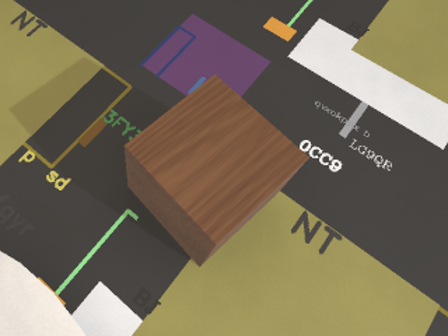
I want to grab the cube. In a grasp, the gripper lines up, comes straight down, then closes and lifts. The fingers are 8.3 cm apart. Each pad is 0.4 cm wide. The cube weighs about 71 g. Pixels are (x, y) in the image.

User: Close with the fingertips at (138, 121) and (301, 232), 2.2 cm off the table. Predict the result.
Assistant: It's held firmly, and lifts cleanly.
